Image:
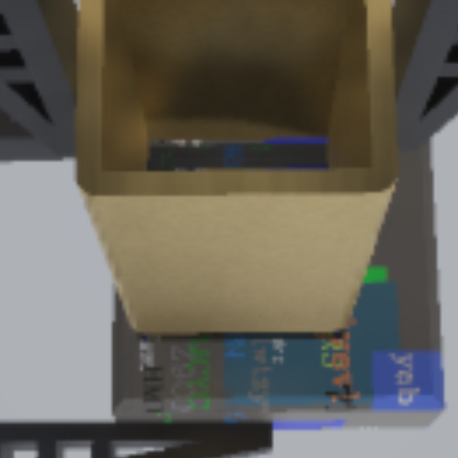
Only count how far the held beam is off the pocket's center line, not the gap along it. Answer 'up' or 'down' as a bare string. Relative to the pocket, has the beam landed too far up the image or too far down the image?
down

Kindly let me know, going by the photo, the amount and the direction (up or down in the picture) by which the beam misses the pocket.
Down, 4.2 mm
